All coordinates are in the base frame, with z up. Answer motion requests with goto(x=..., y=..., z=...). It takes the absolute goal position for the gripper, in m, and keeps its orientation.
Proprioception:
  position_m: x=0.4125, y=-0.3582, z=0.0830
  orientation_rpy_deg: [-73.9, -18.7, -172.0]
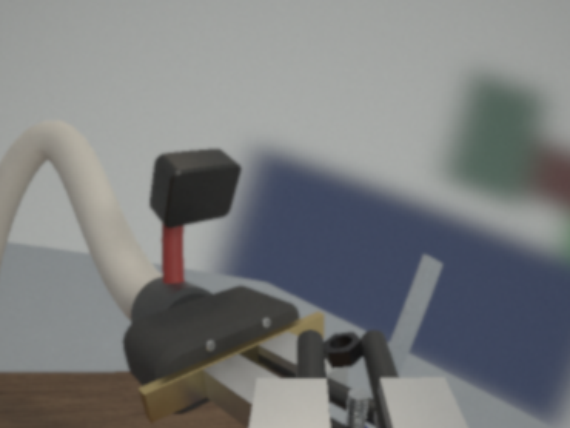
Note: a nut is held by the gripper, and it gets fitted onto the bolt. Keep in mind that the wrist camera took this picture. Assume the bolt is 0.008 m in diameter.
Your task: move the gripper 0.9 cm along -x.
goto(x=0.4035, y=-0.3582, z=0.0830)
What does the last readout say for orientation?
[-73.9, -18.7, -172.0]
